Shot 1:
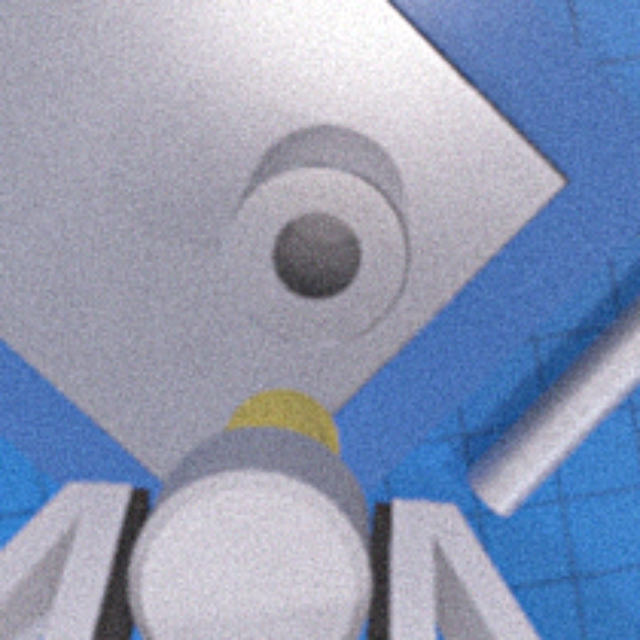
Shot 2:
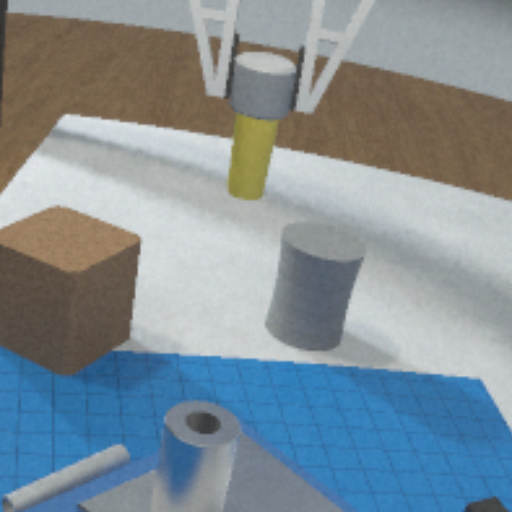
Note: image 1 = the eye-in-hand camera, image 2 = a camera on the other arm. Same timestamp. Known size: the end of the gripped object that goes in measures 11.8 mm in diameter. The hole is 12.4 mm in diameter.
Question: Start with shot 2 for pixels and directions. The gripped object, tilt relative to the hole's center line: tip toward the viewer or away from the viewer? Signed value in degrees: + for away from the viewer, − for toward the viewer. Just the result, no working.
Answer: 4
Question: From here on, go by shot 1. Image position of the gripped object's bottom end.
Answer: [281, 444]
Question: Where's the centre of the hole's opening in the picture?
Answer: [316, 256]
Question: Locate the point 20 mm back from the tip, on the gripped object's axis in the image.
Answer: [267, 506]
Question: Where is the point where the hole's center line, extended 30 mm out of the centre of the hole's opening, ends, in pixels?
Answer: [306, 307]
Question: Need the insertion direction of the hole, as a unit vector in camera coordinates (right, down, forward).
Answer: [-0.01, -0.25, 0.97]
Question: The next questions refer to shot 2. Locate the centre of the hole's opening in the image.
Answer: [203, 422]
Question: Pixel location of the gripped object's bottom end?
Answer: [244, 192]
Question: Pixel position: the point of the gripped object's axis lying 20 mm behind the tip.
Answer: [255, 129]
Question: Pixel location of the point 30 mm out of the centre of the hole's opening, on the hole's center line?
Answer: [217, 347]
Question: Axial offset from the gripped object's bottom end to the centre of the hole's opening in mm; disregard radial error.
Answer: 84 mm
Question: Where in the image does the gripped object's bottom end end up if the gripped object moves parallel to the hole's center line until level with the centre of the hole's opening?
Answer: [202, 422]
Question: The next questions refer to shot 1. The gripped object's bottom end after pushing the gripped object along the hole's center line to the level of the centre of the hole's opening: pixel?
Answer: [317, 255]
